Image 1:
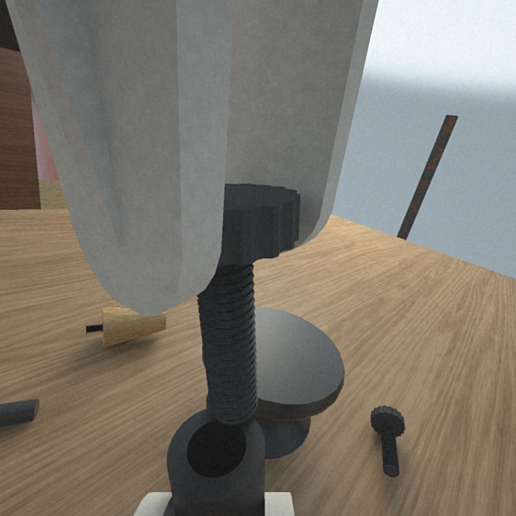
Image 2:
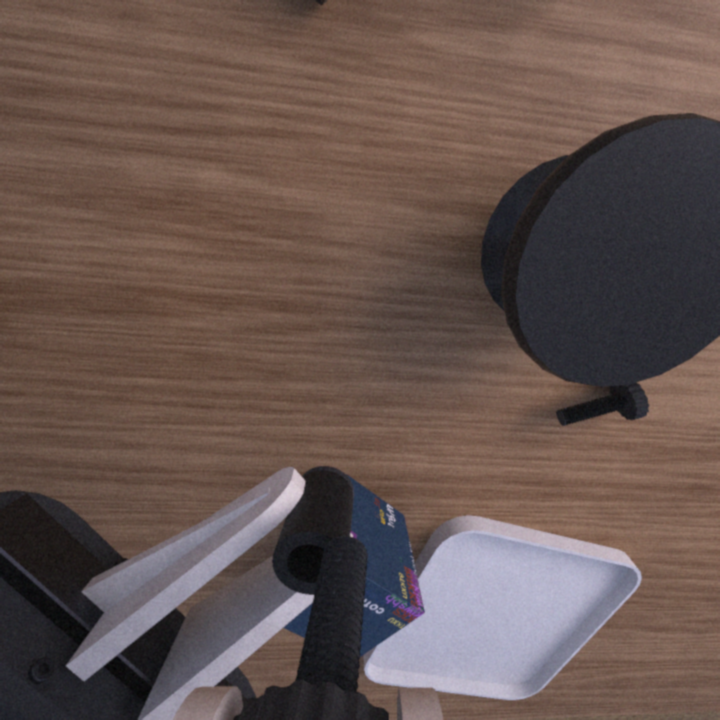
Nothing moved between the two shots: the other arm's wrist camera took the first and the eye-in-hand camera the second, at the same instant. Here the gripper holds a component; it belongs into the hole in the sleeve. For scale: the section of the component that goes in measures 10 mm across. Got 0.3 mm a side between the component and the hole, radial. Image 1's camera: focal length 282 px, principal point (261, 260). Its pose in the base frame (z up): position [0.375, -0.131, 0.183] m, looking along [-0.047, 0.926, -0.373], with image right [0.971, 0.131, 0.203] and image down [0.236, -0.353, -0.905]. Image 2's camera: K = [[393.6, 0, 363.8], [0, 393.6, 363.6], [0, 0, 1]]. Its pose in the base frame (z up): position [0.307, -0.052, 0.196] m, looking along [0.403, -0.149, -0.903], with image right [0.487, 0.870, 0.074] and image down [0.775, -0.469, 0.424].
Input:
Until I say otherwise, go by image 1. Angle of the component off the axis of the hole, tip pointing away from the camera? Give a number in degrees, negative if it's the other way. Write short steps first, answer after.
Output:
If it were straight, the component would be seen about 42° from end-on
It's seen about 41° from end-on
Its rear end leans 42 - 41 = 1° toward the camera, so its tip points away from the camera
Final answer: 1

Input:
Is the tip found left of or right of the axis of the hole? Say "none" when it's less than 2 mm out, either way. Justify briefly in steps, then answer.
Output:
Tip at (234, 404), hole at (216, 446)
Gap along the axis ≈ 0.3 mm
Pushed straight in, it lands at (234, 405)
Its miss has a component of 19.6 px right
Scale that way ≈ 5.27 px/mm
Offset = 19.6 / 5.27 = 3.7 mm
Final answer: Right

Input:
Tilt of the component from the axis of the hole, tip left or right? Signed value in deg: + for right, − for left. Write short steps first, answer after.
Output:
Tip at (234, 404)
30 mm back along its center line: (224, 273)
If it were straight, that would be at (228, 270)
The difference has a component of 4.0 px left
At about 6.02 px/mm, that's 4.0 / 6.02 = 0.7 mm
Its rear end leans asin(0.7 / 30) = 1° that way, so its tip points right
Final answer: 1

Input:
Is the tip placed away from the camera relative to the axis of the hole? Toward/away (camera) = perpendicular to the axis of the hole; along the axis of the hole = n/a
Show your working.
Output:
Image 1: tip at (234, 404), hole at (216, 446)
Image 2: tip at (346, 553), hole at (309, 563)
Let g be the gap along the axis, d the offset away from image 1's camera, and s the offset to the right in image 1
s ≈ 3.7 mm
In image 1 it looks 6.6 mm out along the axis: 0.59 g + 0.8 d - 0.04 s = 6.6
In image 2 it looks -3.5 mm out along the axis: 0.68 g - 0.63 d + 0.38 s = -3.5
Solving: g = 0.4 mm, d = 8.2 mm
Final answer: Yes
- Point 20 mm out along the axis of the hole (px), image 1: (209, 354)
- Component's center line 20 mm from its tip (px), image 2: (333, 635)
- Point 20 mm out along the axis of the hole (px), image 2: (291, 647)
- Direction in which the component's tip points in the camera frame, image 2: [0.06, -0.26, 0.96]
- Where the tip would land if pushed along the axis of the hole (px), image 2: (346, 552)

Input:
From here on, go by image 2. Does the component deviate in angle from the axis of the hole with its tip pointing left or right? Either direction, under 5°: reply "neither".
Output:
neither

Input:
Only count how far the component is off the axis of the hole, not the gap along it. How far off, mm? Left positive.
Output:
-7.7 mm

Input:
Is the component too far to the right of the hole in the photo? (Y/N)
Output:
Y
